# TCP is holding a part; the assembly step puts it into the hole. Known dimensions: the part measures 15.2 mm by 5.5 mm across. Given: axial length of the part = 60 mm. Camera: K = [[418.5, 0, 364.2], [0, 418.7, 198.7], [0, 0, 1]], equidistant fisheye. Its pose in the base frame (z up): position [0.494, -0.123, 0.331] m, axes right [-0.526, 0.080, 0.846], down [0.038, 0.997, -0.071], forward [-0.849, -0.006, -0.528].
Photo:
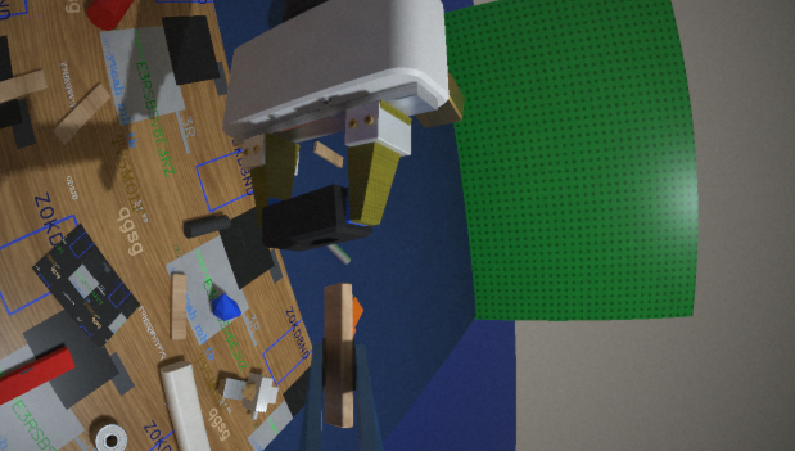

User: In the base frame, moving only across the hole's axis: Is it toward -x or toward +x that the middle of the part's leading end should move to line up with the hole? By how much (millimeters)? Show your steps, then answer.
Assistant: Move to the right ≈ -7.2 mm, along [-0.61, 0.02, 0.79]
Move away from the viewer ≈ 11.7 mm, along [-0.76, 0.27, -0.59]
x: -7.2 × -0.61 + 11.7 × -0.76 = -4.5 mm
Answer: -x, 4.5 mm
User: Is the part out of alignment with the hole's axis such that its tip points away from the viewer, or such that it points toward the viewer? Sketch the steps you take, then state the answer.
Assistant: If it were straight, the part would be seen about 85° from end-on
It's seen about 81° from end-on
Its back end leans 85 - 81 = 4° toward the viewer, so its tip points away from the viewer
Answer: away
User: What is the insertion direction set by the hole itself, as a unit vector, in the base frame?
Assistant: [-0.23, -0.96, -0.15]
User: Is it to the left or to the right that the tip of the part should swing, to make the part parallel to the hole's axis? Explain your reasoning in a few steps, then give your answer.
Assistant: Tip at (338, 284)
50 mm back along its center line: (338, 402)
If it were straight, that would be at (347, 400)
The difference has a component of 9.9 px to the left
At about 2.42 px/mm, that's 9.9 / 2.42 = 4.1 mm
Its back end leans asin(4.1 / 50) = 5° that way, so its tip points to the right
Answer: left
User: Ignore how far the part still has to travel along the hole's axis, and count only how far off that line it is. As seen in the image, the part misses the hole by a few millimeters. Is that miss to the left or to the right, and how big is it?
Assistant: To the right, 7.2 mm
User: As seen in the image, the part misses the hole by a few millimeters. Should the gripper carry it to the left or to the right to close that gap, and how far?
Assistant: To the left, 7.2 mm
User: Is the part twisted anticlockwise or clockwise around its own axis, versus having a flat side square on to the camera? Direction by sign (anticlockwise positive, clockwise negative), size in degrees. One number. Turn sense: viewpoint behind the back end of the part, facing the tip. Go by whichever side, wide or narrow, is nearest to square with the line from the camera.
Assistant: -30
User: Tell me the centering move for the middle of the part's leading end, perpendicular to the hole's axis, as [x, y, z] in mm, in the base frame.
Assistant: [-4.5, 3.0, -12.6]
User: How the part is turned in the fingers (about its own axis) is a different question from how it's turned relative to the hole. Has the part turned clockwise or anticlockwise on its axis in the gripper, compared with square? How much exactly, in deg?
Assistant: clockwise, 29 deg
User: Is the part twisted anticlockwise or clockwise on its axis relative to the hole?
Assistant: anticlockwise
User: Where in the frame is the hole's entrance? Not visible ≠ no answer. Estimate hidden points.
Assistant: (318, 242)
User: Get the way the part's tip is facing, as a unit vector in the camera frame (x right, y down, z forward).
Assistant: [-0.01, -0.93, 0.36]
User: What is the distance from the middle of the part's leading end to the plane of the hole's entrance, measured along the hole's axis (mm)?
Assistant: 21.2 mm
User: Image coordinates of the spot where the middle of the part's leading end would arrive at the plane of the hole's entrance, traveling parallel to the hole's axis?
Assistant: (334, 236)
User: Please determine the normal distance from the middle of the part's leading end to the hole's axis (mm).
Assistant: 13.8 mm
